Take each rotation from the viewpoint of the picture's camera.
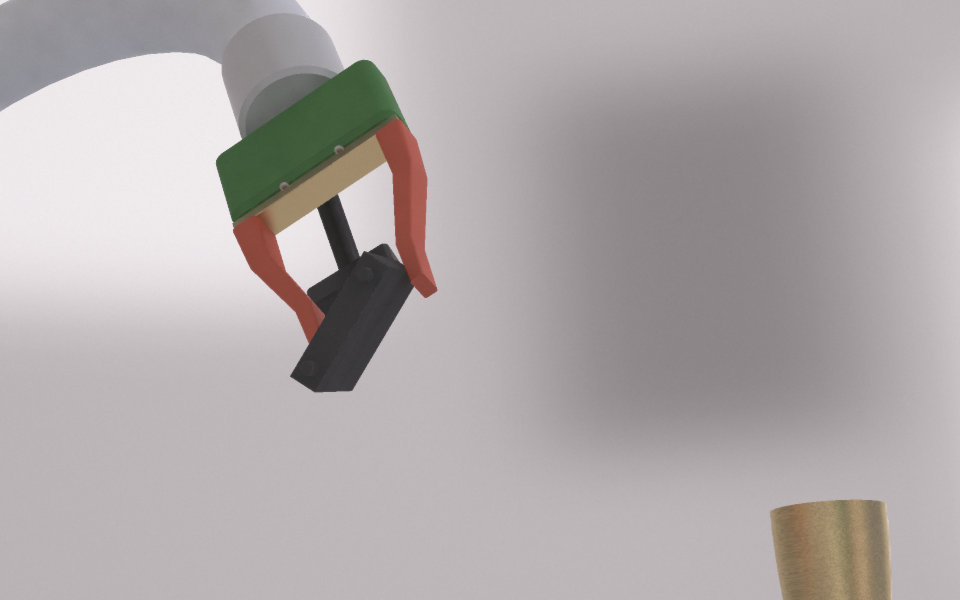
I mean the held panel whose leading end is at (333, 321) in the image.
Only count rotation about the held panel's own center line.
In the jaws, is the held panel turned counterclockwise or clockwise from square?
Counterclockwise
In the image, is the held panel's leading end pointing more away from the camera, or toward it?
Toward
